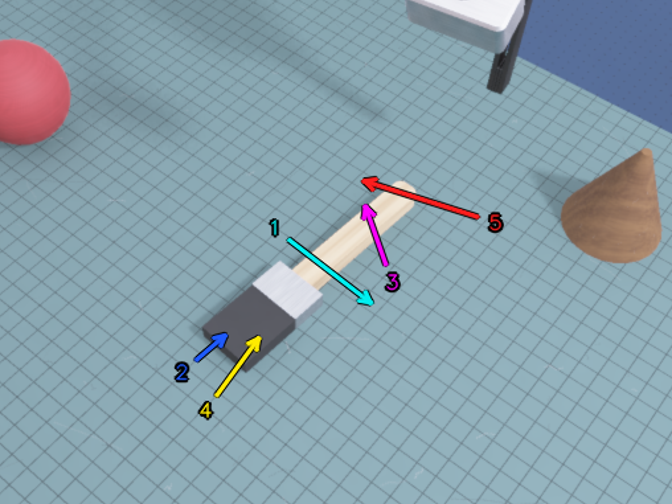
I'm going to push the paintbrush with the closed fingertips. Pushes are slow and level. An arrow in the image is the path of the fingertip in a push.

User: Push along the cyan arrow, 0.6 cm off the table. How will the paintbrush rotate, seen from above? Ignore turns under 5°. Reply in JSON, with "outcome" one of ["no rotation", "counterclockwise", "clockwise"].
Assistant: {"outcome": "clockwise"}
